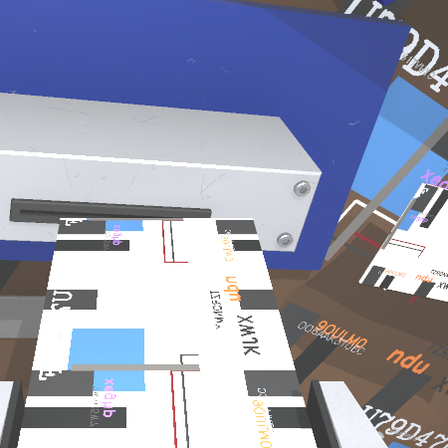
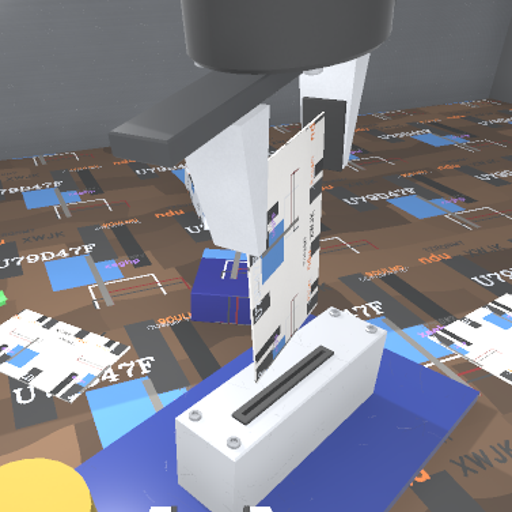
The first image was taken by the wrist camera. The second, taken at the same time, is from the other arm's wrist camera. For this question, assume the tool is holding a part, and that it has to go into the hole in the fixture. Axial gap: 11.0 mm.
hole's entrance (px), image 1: (113, 216)
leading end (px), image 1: (156, 218)
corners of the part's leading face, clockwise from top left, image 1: (65, 217), (247, 217), (247, 220), (65, 220)
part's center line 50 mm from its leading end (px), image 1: (162, 351)
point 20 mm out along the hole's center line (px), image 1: (122, 259)
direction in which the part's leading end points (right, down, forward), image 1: [0.00, -0.47, 0.88]
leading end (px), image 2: (288, 340)
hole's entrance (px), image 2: (286, 380)
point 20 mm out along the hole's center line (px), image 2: (290, 341)
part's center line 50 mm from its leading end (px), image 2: (287, 239)
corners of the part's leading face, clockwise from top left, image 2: (314, 305), (315, 305), (258, 381), (256, 380)
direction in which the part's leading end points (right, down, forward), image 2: [0.13, 0.75, 0.64]
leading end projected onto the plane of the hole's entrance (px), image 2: (286, 361)
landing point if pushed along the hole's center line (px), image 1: (150, 197)
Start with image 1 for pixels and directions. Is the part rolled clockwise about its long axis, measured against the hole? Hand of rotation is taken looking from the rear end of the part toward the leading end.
no
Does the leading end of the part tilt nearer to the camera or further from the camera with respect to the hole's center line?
further
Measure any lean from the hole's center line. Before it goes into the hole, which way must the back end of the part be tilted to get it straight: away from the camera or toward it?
The back end must be tilted 3° away from the camera.
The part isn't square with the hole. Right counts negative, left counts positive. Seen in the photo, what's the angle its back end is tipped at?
8°
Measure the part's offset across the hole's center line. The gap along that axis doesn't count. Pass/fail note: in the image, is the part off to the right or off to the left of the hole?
Off to the right
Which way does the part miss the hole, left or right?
right
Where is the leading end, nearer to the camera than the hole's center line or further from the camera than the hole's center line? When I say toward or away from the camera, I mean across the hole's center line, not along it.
nearer
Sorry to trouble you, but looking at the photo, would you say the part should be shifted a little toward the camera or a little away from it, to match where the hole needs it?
away
